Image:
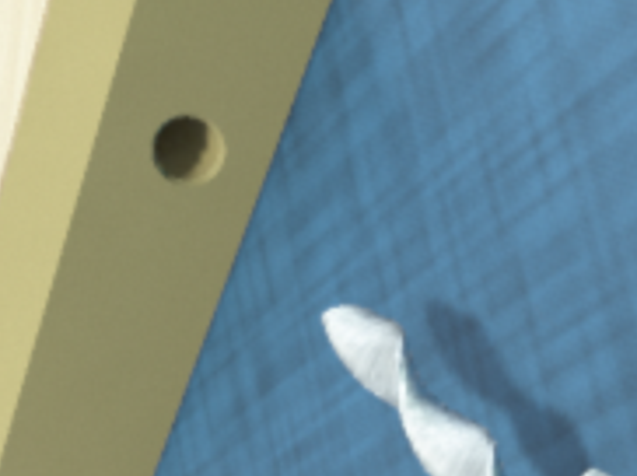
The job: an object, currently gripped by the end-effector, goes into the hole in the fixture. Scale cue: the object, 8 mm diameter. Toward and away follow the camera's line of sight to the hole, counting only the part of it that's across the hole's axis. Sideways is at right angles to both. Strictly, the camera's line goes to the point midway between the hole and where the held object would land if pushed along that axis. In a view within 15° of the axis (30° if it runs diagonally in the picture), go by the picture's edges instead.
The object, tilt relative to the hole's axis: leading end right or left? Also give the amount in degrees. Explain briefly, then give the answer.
Leading end at (352, 319)
20 mm back along its center line: (434, 421)
If it were straight, that would be at (438, 417)
The difference has a component of 5.9 px left
At about 9.09 px/mm, that's 5.9 / 9.09 = 0.6 mm
Its rear end leans asin(0.6 / 20) = 2° that way, so its leading end points right
Answer: right, 2°
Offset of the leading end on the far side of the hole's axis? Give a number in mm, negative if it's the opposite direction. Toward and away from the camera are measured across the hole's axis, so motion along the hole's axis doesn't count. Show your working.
Leading end at (352, 319), hole at (189, 150)
Gap along the axis ≈ 51.8 mm
Pushed straight in, it lands at (177, 120)
Its miss has a component of 31.0 px to the near side
Scale that way ≈ 7.2 px/mm
Offset = 31.0 / 7.2 = 4.3 mm
Answer: -4.3
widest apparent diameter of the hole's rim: 64 px
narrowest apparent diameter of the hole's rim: 63 px
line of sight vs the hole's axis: 32°
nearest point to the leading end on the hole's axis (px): (361, 350)
